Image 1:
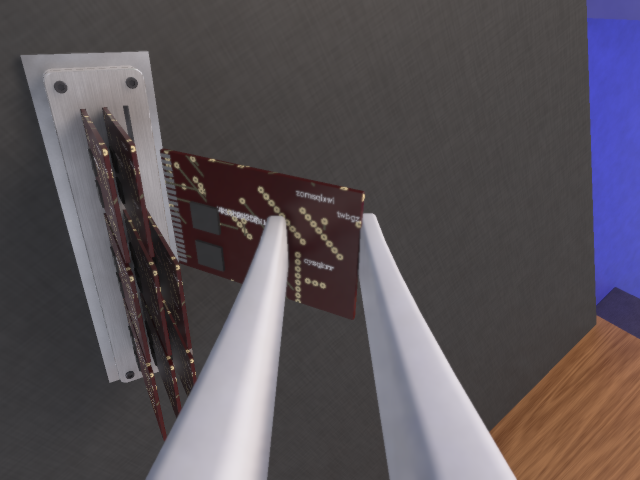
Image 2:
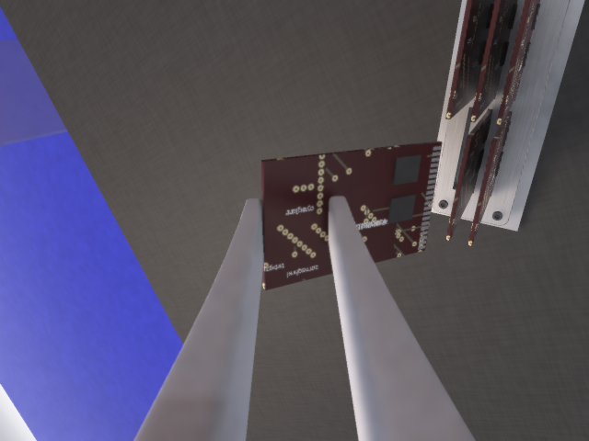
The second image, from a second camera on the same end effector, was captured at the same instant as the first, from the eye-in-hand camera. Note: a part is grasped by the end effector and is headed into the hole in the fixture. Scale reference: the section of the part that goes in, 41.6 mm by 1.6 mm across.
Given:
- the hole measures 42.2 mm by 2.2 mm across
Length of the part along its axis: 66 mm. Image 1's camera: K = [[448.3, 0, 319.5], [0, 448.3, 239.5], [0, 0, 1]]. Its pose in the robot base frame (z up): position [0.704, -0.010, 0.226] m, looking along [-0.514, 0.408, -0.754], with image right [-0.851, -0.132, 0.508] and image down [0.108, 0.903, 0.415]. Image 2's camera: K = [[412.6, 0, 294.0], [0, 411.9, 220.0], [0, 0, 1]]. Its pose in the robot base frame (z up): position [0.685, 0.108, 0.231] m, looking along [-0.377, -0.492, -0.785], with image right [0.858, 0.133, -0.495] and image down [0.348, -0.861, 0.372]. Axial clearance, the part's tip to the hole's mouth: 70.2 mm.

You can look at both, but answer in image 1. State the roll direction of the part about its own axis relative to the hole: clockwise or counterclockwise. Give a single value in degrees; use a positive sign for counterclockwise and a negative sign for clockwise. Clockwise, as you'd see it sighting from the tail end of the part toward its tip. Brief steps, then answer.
Across its tip, its midline runs from [161, 149] to [180, 261]
Matched to the hole, that would run from [163, 148] to [178, 262]
So it's rolled about 2° counterclockwise
Answer: 2
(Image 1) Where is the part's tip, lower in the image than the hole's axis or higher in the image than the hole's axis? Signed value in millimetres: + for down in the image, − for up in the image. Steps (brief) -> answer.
Tip at [171, 209], hole at [134, 153]
Gap along the axis ≈ 70.2 mm
Pushed straight in, it lands at [130, 152]
Its miss has a component of 1.4 px up in the image
Scale that way ≈ 2.21 px/mm
Offset = 1.4 / 2.21 = 0.6 mm
Answer: -0.6
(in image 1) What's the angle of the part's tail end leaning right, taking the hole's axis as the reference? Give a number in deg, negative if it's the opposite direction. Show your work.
Tip at [171, 209]
50 mm back along its center line: [305, 246]
If it were straight, that would be at [223, 283]
The difference has a component of 98.5 px right
At about 3.55 px/mm, that's 98.5 / 3.55 = 27.7 mm
Its tail end leans asin(27.7 / 50) = 34° that way, so its tip points left
Answer: 34
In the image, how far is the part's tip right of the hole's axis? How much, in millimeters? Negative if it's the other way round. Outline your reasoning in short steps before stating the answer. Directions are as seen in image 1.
Tip at [171, 209], hole at [134, 153]
Gap along the axis ≈ 70.2 mm
Pushed straight in, it lands at [130, 152]
Its miss has a component of 2.9 px left
Scale that way ≈ 2.36 px/mm
Offset = 2.9 / 2.36 = 1.2 mm
Answer: -1.2
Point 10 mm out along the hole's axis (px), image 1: [138, 159]
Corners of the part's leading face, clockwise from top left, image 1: [159, 150], [162, 148], [181, 260], [178, 262]
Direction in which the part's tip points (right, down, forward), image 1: [-0.90, -0.24, 0.36]
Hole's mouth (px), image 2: [462, 150]
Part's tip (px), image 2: [432, 198]
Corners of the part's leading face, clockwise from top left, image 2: [439, 141], [442, 142], [425, 249], [422, 248]
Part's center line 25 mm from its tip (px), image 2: [376, 208]
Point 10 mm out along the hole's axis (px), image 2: [459, 155]
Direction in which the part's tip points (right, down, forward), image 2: [0.89, -0.16, 0.42]
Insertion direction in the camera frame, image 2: [0.50, -0.37, 0.79]
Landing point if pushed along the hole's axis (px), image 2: [465, 151]
